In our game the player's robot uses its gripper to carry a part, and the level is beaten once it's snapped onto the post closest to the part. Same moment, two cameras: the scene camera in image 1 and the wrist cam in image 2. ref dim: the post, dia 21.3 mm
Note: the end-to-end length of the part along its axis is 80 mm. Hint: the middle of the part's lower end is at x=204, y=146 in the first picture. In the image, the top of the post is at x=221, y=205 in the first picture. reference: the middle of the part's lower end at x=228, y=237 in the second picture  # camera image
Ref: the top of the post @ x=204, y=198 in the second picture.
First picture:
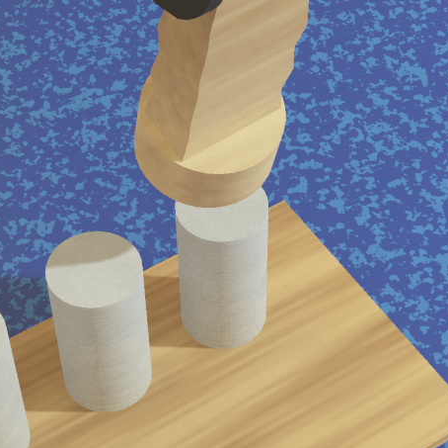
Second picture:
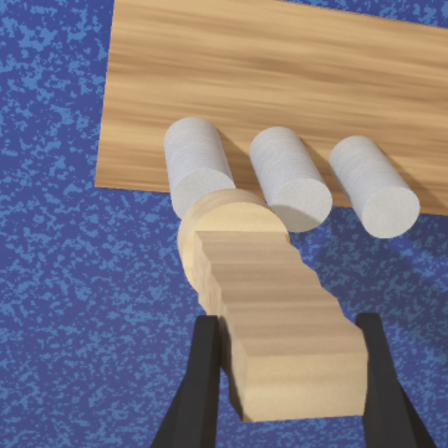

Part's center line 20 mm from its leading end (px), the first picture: x=216, y=95
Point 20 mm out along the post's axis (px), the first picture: x=220, y=145
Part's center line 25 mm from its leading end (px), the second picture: x=245, y=269
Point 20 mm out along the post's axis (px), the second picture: x=212, y=232
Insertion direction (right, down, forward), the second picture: [-0.20, -0.46, 0.87]
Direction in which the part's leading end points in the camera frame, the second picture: [-0.23, -0.22, 0.95]
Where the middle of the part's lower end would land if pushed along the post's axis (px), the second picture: x=218, y=198
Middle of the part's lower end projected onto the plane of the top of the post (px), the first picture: x=206, y=214
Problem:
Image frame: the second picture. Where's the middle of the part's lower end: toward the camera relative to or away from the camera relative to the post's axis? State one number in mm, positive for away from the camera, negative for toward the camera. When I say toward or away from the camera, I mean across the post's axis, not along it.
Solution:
+1
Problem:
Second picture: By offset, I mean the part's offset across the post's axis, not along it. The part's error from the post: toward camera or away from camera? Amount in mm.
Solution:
Away from camera, 1 mm.
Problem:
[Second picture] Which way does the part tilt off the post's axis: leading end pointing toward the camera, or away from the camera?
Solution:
Away
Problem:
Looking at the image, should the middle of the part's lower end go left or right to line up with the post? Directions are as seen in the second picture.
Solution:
Left
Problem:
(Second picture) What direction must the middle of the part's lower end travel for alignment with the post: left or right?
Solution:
Left
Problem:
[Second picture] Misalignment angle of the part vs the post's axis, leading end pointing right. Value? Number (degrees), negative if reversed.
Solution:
-5
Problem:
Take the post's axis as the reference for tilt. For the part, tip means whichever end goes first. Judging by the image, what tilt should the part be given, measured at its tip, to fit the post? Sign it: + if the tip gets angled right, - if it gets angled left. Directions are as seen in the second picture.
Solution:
5°
